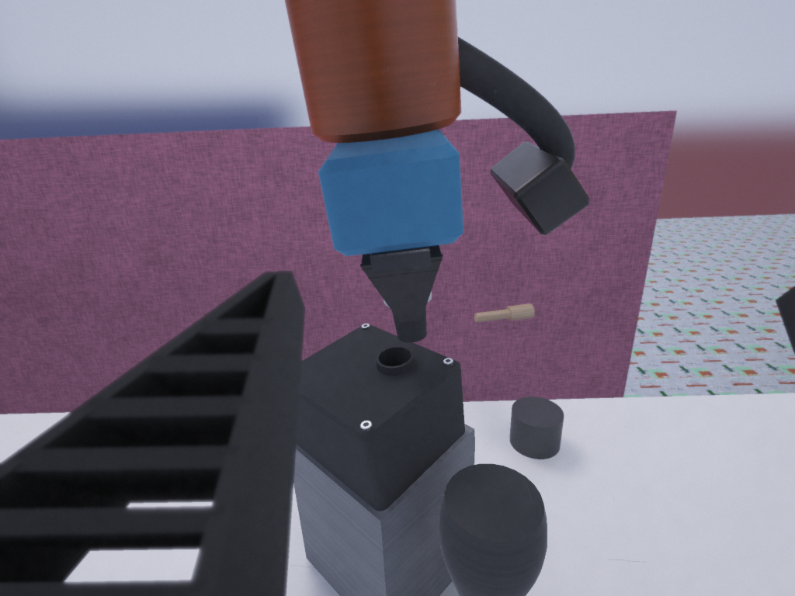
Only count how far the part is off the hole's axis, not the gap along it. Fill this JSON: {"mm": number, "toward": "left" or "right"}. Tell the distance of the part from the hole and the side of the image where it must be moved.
{"mm": 9.8, "toward": "left"}
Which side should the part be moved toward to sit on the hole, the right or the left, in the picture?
left
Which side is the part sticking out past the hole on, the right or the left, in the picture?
right
